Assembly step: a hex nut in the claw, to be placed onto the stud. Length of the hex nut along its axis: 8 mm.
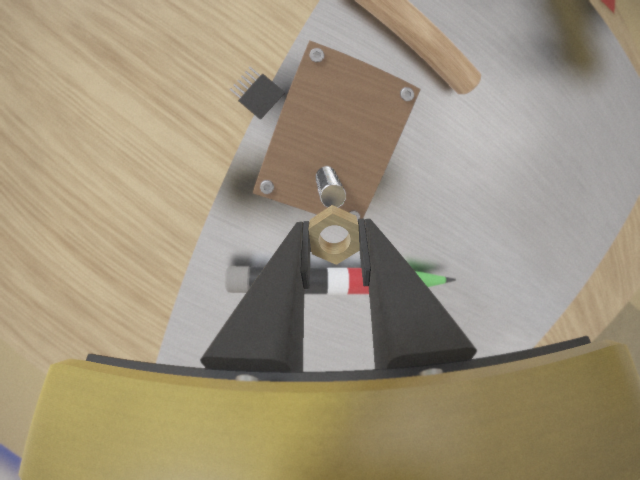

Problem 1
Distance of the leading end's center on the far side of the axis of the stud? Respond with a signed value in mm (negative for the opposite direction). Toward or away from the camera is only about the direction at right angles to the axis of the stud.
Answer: 8
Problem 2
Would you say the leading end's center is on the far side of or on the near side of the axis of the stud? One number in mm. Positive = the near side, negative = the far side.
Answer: -8
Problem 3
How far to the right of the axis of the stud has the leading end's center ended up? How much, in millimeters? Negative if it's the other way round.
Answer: -3
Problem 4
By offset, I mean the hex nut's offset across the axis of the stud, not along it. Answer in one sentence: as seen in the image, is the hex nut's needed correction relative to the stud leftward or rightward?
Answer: Its needed correction is rightward.
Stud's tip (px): (333, 196)
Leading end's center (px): (334, 229)
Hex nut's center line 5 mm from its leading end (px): (334, 235)
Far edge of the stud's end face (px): (336, 208)
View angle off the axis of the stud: 19°
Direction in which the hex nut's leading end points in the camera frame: [0.04, -0.43, 0.90]
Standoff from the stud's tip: 10 mm
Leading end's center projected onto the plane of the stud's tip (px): (331, 218)
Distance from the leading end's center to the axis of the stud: 9 mm
